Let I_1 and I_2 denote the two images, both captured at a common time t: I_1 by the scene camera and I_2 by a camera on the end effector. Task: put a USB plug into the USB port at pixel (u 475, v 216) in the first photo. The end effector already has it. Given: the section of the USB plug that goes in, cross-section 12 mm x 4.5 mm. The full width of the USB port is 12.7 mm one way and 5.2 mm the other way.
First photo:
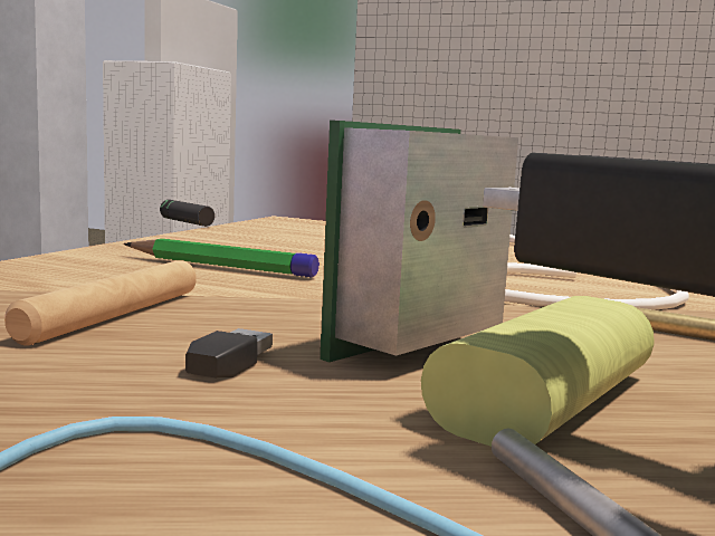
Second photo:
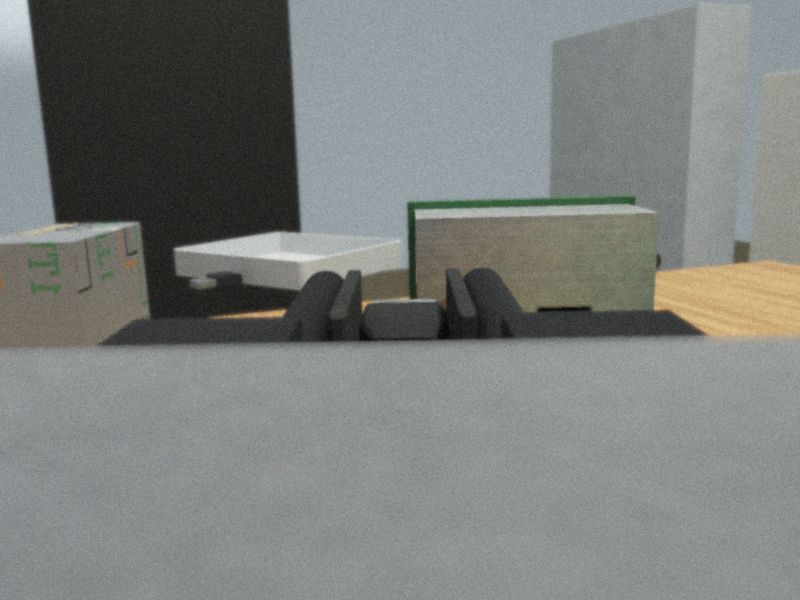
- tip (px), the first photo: (496, 196)
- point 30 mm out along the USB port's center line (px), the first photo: (565, 228)
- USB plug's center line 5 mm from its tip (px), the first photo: (514, 198)
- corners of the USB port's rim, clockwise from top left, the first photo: (464, 208), (487, 207), (486, 223), (463, 226)
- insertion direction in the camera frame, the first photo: [-0.75, -0.16, 0.65]
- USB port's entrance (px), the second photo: (564, 317)
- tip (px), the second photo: (404, 310)
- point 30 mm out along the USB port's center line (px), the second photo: (596, 353)
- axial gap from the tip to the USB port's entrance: 30 mm
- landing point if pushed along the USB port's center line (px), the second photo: (405, 281)
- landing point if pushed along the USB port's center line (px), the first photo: (399, 186)

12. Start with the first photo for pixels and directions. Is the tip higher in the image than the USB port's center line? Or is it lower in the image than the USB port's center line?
higher

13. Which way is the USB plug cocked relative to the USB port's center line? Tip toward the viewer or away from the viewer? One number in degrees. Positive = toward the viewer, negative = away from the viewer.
0

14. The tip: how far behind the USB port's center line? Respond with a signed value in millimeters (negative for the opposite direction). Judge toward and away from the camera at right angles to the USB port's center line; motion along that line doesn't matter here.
-39

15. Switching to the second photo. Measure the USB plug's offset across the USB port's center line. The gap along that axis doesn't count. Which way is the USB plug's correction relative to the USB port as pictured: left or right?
Right

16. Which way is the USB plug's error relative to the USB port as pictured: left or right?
Left
